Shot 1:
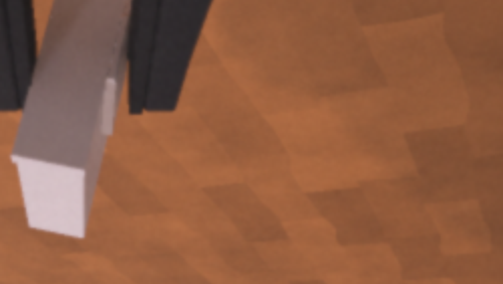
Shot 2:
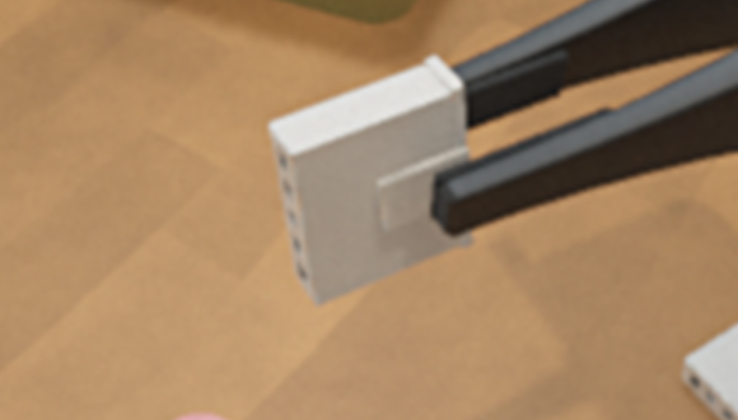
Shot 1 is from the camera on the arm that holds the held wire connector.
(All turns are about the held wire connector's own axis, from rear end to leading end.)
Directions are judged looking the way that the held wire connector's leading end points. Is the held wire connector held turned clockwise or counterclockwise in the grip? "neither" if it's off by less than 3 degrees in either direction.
Clockwise
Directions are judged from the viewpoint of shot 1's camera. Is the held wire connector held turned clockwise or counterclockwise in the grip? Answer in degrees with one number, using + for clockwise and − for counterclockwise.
13
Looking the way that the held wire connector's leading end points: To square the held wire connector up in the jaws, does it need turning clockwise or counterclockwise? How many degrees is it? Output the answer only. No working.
13 degrees counterclockwise
